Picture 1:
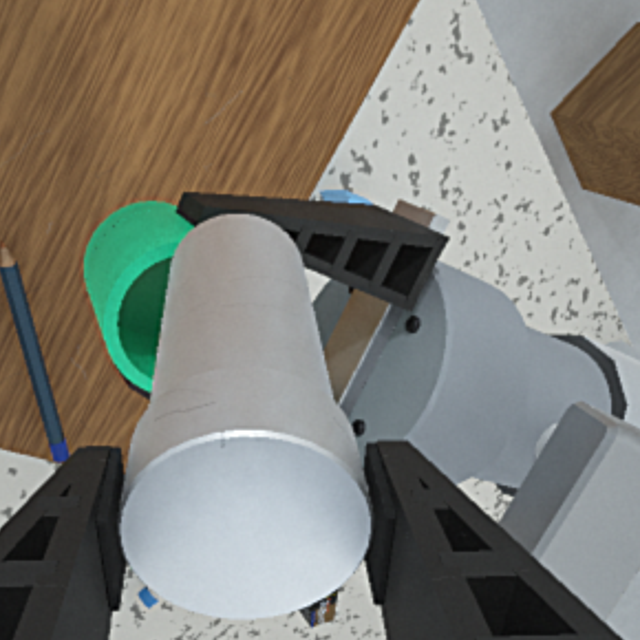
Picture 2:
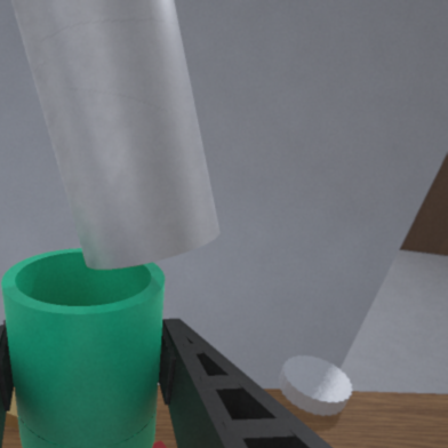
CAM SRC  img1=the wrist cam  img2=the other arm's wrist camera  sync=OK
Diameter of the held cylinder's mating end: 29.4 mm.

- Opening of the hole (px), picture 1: x=187, y=322
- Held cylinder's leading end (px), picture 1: x=237, y=278
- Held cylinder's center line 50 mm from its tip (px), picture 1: x=241, y=409
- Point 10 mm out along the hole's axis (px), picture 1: x=197, y=337
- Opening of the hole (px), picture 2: x=82, y=274
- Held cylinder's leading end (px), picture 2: x=150, y=246
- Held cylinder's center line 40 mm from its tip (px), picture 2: x=103, y=53
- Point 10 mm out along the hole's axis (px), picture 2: x=81, y=234
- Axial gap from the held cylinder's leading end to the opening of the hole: 7.7 mm
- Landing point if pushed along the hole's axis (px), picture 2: x=148, y=278
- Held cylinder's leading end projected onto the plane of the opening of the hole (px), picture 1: x=227, y=268
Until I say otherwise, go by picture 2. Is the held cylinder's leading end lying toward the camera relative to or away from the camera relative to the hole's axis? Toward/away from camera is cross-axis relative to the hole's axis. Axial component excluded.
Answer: Toward
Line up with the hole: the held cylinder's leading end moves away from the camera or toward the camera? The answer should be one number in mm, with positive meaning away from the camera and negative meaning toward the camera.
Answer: +2.2
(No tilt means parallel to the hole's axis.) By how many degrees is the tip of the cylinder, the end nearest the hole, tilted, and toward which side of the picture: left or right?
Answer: 15° to the right
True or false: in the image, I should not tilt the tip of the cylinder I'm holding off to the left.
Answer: False
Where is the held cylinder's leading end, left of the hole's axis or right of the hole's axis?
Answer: Right
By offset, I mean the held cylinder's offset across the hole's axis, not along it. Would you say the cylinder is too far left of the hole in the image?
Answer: No
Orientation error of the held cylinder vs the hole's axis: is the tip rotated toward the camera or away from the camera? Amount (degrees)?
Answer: Toward, 9 deg
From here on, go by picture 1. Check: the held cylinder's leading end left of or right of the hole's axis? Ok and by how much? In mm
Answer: Right, 9.8 mm
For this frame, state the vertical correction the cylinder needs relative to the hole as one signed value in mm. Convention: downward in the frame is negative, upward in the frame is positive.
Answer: -11.9 mm
